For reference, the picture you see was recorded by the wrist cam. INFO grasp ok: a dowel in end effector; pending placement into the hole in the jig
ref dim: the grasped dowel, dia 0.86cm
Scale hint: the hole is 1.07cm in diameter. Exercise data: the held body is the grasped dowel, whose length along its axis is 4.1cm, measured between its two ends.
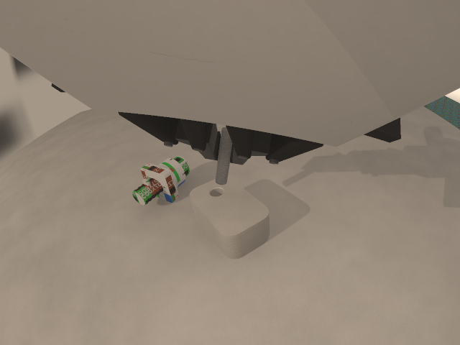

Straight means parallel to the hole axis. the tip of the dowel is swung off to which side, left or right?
left
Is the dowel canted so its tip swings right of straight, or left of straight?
Left
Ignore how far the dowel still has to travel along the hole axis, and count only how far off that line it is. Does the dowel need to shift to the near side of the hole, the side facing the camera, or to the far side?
far
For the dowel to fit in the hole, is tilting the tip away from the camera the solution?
No
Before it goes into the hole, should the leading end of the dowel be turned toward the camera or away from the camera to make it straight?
toward
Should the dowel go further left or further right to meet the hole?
left
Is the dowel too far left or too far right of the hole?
right
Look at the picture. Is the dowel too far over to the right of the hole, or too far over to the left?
right
